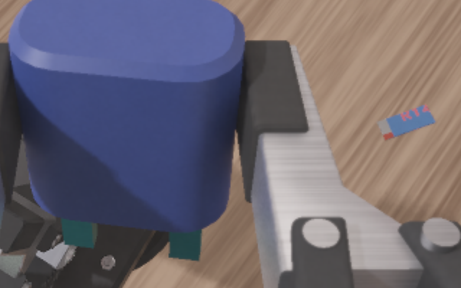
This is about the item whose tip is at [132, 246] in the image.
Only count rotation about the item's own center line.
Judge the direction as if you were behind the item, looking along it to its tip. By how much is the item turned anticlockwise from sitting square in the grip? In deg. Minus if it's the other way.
-9.1
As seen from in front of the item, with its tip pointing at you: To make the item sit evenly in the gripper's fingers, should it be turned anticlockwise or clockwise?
Clockwise
